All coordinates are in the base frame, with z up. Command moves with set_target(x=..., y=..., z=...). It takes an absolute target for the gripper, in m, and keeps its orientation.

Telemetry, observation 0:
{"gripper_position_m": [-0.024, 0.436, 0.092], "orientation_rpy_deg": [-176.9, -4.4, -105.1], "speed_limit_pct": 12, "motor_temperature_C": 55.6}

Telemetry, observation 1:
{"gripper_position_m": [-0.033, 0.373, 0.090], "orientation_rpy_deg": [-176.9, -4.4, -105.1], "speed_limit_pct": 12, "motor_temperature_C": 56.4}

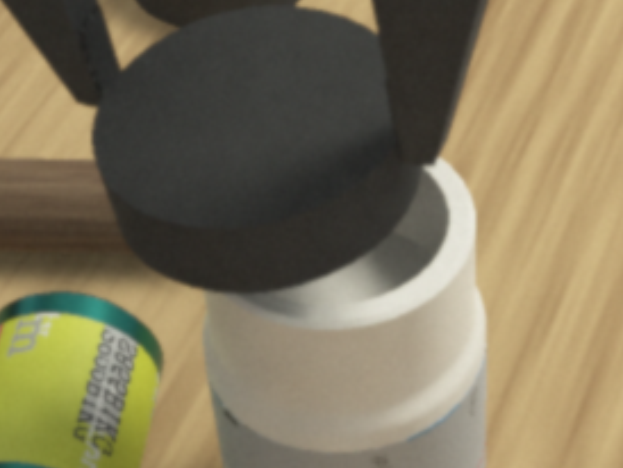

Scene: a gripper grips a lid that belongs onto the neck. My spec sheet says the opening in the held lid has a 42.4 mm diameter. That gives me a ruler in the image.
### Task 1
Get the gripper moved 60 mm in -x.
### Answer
set_target(x=-0.093, y=0.373, z=0.090)

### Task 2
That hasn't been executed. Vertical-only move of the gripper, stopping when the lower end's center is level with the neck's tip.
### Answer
set_target(x=-0.033, y=0.373, z=0.085)
